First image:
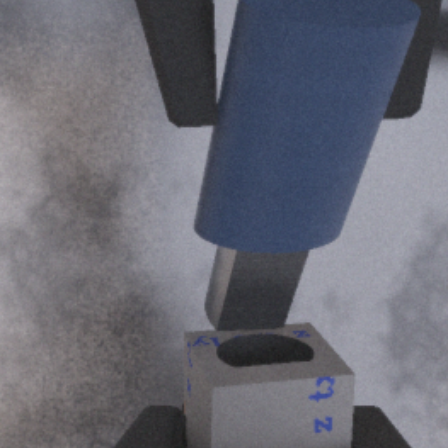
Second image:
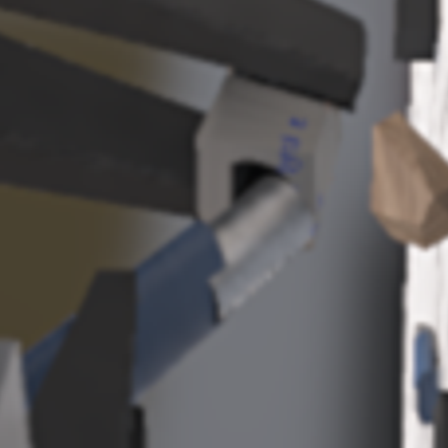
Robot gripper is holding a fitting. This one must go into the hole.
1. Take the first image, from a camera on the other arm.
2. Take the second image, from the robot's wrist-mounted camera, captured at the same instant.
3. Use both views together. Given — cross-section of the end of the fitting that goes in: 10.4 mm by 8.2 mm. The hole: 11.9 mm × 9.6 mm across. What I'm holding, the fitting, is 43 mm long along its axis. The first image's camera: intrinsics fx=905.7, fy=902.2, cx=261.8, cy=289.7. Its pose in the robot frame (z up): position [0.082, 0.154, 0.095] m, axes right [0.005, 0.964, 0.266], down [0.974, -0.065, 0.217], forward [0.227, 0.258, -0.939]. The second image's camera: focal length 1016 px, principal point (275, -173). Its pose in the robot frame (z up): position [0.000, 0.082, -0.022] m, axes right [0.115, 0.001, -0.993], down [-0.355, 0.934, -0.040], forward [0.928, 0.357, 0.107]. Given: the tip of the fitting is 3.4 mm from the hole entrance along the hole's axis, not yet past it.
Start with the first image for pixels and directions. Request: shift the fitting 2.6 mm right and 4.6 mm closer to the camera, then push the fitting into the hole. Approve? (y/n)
No. Swing the fitting's back end 10° left and 28° farther from the camera, pivoting on its tip. Then make that move, and push it straight in.
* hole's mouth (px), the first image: (265, 352)
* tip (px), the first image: (245, 312)
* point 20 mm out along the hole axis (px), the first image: (269, 190)
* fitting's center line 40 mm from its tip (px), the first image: (323, 33)
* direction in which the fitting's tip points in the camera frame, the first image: [-0.20, 0.66, 0.72]
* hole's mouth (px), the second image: (255, 194)
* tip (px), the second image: (285, 208)
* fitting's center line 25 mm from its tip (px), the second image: (147, 324)
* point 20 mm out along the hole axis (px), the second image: (216, 303)
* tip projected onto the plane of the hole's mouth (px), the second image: (290, 192)
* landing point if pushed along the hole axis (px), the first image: (244, 337)
